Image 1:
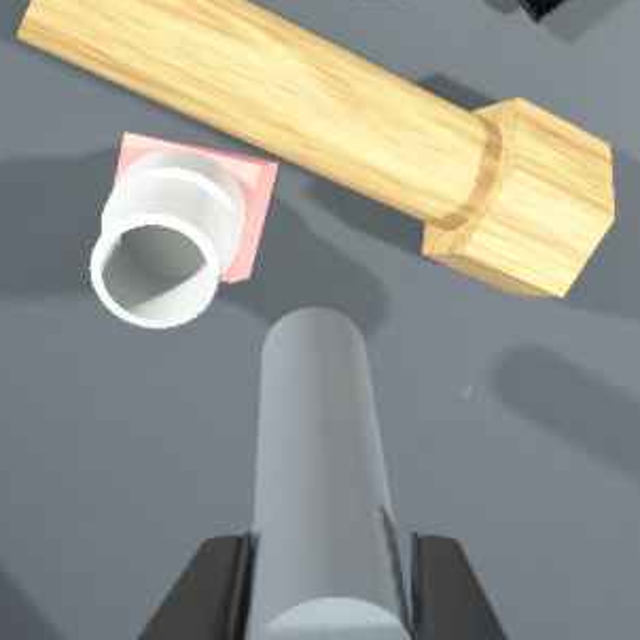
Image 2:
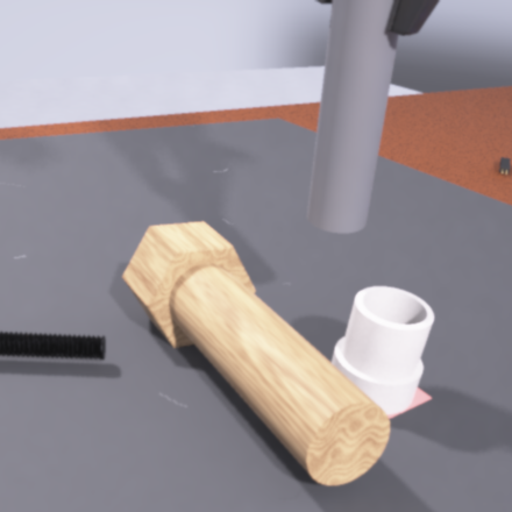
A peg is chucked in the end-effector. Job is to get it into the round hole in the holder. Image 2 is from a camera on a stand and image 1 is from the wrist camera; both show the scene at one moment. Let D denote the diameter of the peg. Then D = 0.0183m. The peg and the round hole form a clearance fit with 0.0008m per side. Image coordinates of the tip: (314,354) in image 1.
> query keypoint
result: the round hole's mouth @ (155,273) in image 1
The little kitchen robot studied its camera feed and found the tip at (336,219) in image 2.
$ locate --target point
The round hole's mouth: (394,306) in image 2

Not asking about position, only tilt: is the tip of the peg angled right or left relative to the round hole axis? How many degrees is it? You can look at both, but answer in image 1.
left, 2 deg

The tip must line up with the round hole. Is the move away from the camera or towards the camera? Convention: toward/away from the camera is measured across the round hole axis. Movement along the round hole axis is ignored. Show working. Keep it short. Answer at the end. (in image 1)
Image 1: tip at (314,354), round hole at (155,273)
Image 2: tip at (336,219), round hole at (394,306)
Let g be the gap along the axis, d the offset away from image 1's camera, and s the offset to the right in image 1
s ≈ 30.9 mm
In image 1 it looks 4.4 mm out along the axis: 0.48 g + 0.87 d - 0.15 s = 4.4
In image 2 it looks 20.4 mm out along the axis: 0.89 g + 0.4 d + 0.24 s = 20.4
Solving: g = 13.2 mm, d = 3.1 mm
=> towards

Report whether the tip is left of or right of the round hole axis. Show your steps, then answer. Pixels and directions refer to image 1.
Tip at (314,354), round hole at (155,273)
Gap along the axis ≈ 13.1 mm
Pushed straight in, it lands at (315,317)
Its miss has a component of 166.3 px right
Scale that way ≈ 5.38 px/mm
Offset = 166.3 / 5.38 = 30.9 mm
=> right

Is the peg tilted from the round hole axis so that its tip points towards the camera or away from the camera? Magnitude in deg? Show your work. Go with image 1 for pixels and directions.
Tip at (314,354)
50 mm back along its center line: (324,531)
If it were straight, that would be at (304,556)
The difference has a component of 26.7 px towards the camera
At about 6.26 px/mm, that's 26.7 / 6.26 = 4.3 mm
Its tail end leans asin(4.3 / 50) = 5° that way, so its tip points away from the camera
=> away, 5 deg
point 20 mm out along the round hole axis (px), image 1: (134,327)
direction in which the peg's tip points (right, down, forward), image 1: [-0.11, -0.27, 0.96]
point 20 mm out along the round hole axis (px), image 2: (413,244)
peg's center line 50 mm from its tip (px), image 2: (361,44)
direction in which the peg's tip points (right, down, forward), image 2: [-0.10, 0.76, 0.64]
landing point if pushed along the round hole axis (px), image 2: (327,257)

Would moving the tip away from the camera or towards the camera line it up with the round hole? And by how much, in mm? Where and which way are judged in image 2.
towards, 20.2 mm

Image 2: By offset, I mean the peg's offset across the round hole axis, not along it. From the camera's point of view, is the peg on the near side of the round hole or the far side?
The far side.
